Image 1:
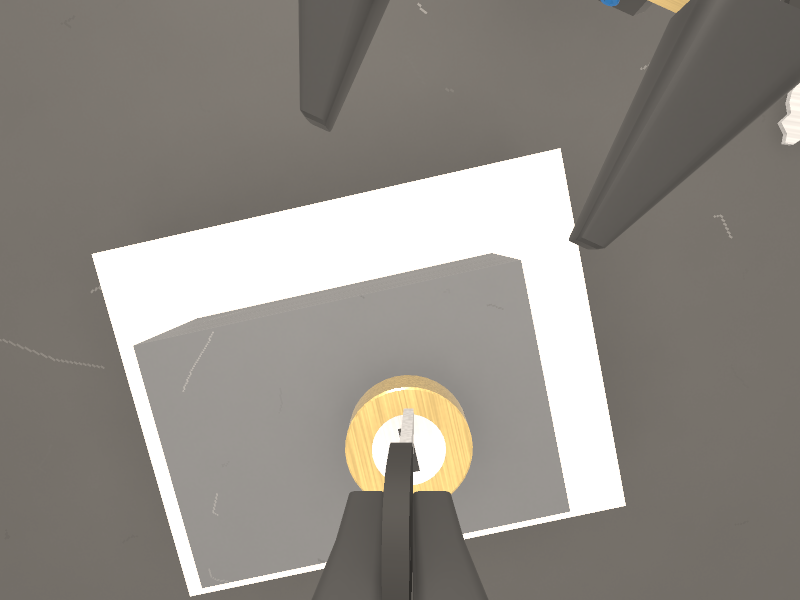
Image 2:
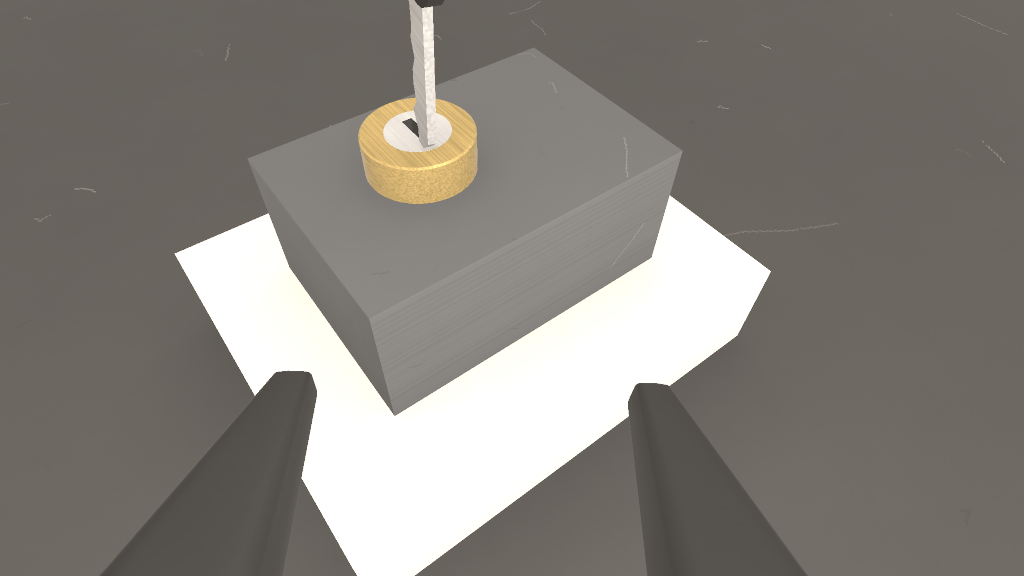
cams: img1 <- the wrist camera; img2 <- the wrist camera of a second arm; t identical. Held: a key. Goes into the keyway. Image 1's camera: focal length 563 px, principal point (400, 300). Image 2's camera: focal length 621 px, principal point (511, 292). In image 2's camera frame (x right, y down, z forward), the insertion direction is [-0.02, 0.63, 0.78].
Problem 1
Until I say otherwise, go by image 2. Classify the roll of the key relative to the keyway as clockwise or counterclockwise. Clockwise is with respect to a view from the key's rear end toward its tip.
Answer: clockwise
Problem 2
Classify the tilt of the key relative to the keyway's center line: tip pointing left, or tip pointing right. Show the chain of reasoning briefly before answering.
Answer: Tip at (425, 143)
30 mm back along its center line: (419, 4)
If it were straight, that would be at (410, 4)
The difference has a component of 8.1 px right
At about 5.69 px/mm, that's 8.1 / 5.69 = 1.4 mm
Its rear end leans asin(1.4 / 30) = 3° that way, so its tip points left
So: left
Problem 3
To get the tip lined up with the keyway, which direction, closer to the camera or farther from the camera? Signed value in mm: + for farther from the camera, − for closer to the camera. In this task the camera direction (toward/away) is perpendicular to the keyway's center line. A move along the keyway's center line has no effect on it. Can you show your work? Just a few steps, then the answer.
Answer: Image 2: tip at (425, 143), keyway at (417, 130)
Image 1: tip at (409, 425), keyway at (408, 450)
Let g be the gap along the axis, d the offset away from image 2's camera, and s the offset to the right in image 2
s ≈ 1.4 mm
In image 2 it looks -2.8 mm out along the axis: 0.81 g + 0.59 d = -2.8
In image 1 it looks -4.7 mm out along the axis: 0.37 g + 0.88 d - 0.29 s = -4.7
Solving: g = 0.1 mm, d = -4.9 mm
So: 4.9
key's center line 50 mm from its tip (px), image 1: (396, 570)
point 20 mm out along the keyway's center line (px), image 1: (410, 496)
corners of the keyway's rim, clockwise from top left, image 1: (397, 429), (409, 426), (419, 470), (408, 473)
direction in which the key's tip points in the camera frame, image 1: [0.04, -0.10, 0.99]
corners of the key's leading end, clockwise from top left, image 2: (419, 140), (427, 138), (431, 146), (423, 147)
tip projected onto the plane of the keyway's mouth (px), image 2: (425, 144)
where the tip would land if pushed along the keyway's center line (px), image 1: (409, 425)
